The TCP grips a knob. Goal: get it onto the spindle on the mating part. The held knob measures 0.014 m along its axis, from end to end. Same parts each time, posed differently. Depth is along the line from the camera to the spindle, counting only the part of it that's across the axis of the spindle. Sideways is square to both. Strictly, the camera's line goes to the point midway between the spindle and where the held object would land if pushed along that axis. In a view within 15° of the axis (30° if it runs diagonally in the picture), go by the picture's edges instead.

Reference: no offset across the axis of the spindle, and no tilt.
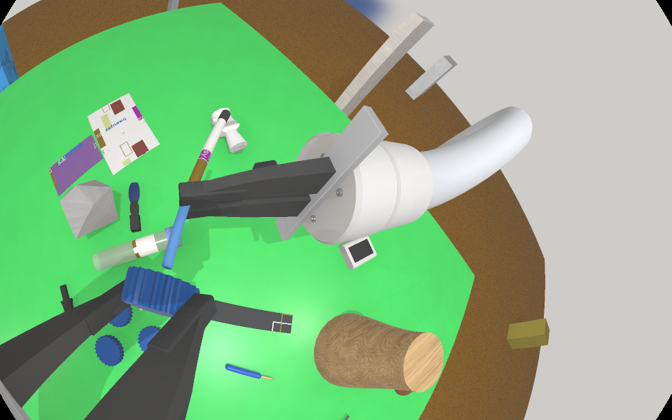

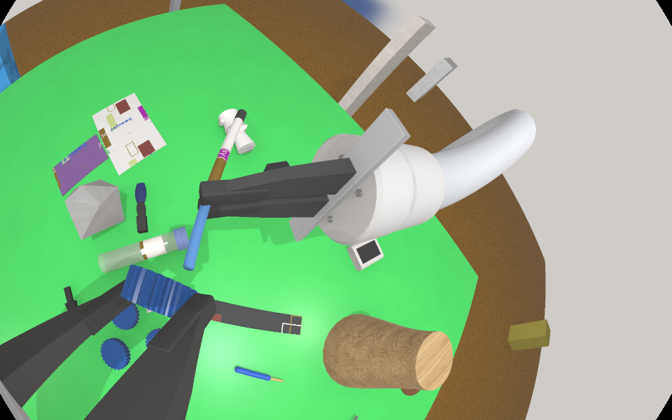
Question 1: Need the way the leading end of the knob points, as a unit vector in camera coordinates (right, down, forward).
[0.09, -0.83, 0.55]
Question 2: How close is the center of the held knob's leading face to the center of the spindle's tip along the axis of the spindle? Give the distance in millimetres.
7.0 mm

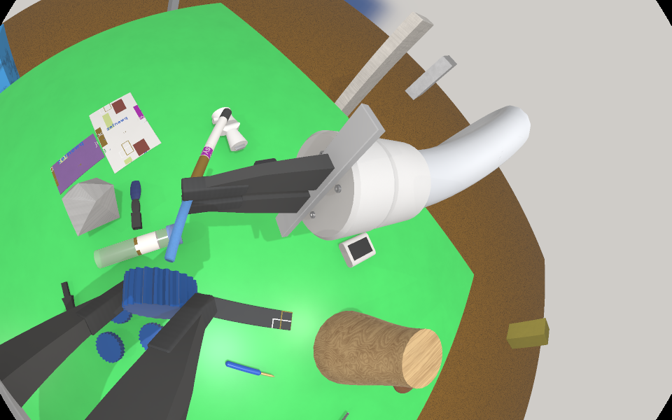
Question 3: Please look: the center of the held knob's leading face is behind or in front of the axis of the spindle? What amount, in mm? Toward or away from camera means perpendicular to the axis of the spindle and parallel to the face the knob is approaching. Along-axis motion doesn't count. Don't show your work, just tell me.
In front, 0.4 mm
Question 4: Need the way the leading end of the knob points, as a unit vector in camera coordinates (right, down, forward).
[-0.24, -0.82, 0.51]
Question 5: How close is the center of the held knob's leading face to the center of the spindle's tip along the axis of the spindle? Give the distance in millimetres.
10.3 mm

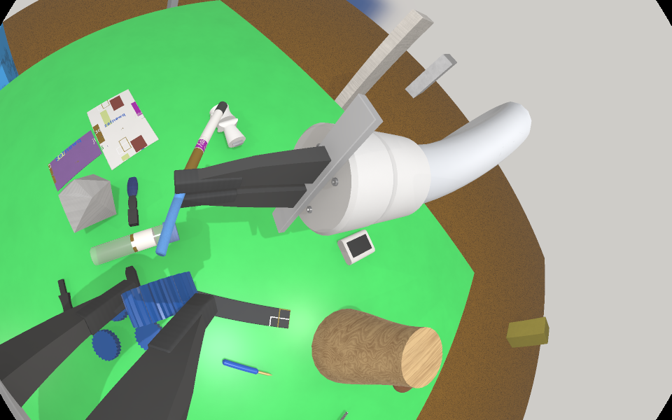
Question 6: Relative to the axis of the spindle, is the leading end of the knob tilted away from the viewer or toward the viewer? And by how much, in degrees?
Toward, 4 degrees
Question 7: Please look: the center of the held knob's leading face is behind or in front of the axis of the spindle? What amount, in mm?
Behind, 1.2 mm
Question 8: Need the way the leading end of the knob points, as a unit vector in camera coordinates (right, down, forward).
[-0.38, -0.92, 0.08]
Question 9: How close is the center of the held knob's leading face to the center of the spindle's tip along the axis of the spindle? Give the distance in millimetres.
12.9 mm

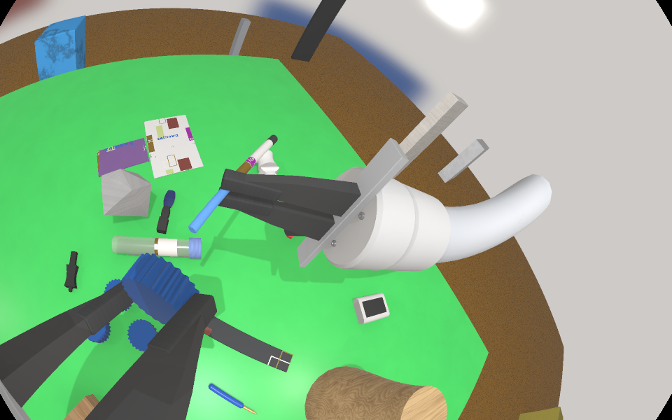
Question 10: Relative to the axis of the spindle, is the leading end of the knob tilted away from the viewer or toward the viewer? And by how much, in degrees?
Away, 8 degrees
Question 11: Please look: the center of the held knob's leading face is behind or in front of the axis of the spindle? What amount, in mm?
Behind, 4.9 mm
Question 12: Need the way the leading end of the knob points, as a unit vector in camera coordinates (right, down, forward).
[0.07, -0.54, 0.84]
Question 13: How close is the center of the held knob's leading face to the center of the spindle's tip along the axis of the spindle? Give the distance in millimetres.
26.7 mm

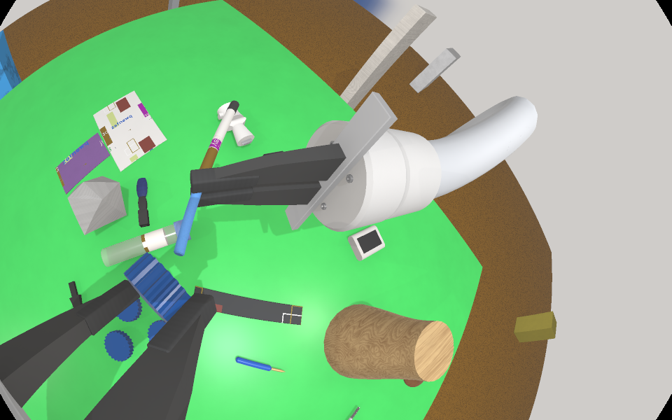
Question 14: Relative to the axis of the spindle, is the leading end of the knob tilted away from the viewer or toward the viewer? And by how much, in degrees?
Away, 2 degrees
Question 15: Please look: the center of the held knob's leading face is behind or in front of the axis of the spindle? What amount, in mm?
Behind, 3.4 mm
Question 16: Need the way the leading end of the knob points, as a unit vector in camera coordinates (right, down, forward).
[0.38, -0.54, 0.75]
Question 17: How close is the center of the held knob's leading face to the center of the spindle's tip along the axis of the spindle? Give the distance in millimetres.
13.0 mm
